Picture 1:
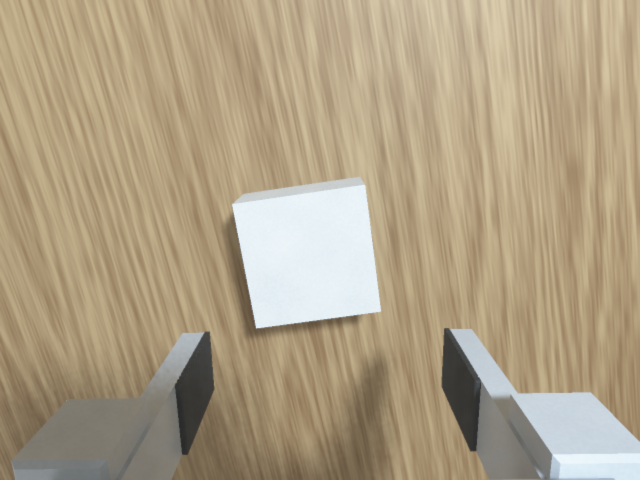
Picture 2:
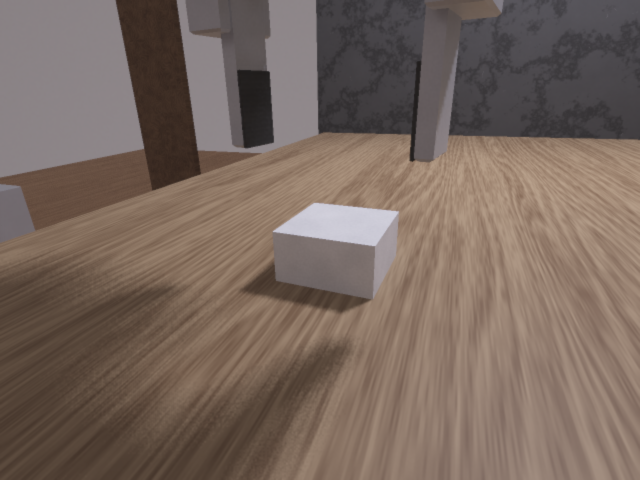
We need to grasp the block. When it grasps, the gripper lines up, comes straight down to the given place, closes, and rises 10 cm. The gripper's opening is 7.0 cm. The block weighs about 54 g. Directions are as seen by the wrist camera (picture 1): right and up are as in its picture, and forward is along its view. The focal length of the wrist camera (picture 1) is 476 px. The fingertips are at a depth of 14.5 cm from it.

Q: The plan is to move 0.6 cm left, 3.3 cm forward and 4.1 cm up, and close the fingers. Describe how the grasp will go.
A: It's held firmly, and lifts cleanly.
